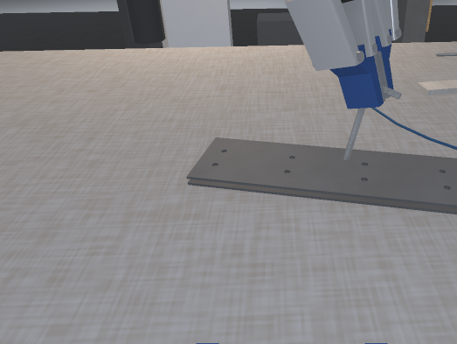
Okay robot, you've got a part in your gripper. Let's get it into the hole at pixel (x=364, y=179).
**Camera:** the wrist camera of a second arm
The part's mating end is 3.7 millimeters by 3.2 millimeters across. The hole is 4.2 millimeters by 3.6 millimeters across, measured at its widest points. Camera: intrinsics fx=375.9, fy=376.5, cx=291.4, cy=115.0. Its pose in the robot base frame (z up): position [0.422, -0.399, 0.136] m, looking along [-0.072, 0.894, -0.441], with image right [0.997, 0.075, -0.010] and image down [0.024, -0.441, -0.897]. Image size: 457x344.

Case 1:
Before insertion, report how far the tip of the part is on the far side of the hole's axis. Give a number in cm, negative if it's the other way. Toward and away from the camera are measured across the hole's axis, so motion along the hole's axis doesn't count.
0.07
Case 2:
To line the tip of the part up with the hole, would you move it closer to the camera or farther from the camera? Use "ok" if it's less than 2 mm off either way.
ok
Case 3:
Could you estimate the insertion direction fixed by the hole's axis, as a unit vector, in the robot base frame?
[0.00, 0.00, -1.00]
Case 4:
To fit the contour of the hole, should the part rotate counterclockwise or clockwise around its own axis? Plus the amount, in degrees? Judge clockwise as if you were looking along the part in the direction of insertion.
Unclear from this view: somewhere between 4° clockwise and 59° counterclockwise. A closer look or another angle would help.
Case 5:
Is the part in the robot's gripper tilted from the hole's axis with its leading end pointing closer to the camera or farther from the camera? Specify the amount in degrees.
0°
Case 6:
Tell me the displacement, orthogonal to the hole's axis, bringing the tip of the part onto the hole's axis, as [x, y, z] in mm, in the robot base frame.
[11.2, -2.0, 0.0]
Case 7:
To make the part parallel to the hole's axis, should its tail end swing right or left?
left
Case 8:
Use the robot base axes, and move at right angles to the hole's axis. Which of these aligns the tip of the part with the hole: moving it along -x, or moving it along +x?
+x
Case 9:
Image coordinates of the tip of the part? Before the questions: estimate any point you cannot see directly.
[346, 158]
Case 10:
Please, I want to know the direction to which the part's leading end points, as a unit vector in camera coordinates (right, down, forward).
[-0.19, 0.86, 0.47]
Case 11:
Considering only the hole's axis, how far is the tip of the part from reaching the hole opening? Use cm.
1.24 cm
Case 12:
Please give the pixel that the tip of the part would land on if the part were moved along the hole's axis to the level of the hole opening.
[344, 176]
